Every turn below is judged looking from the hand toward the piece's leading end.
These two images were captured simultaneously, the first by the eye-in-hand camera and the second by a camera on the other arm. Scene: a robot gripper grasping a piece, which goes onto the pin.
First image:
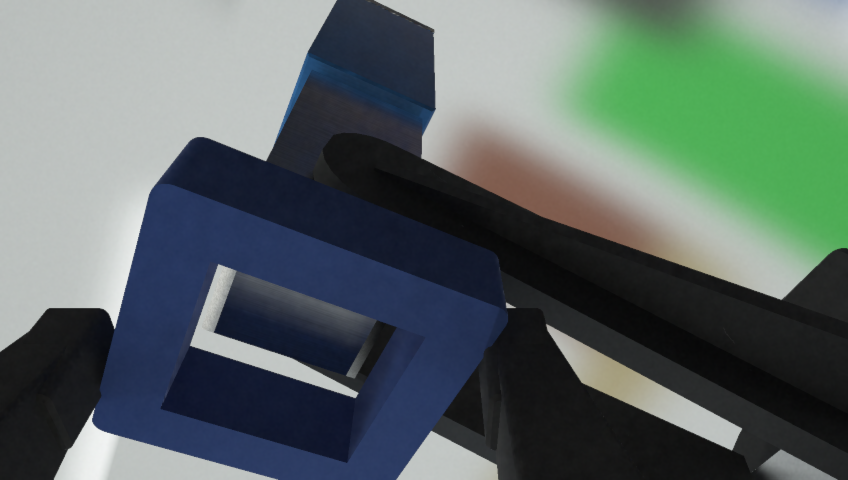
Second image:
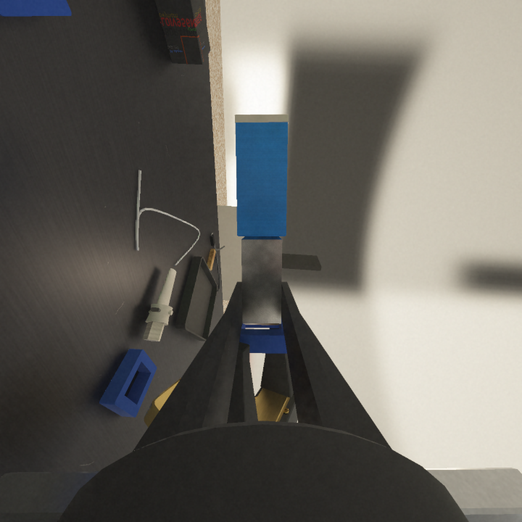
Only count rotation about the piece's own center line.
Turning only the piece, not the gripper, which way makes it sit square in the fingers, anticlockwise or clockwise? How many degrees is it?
Anticlockwise, 25 degrees
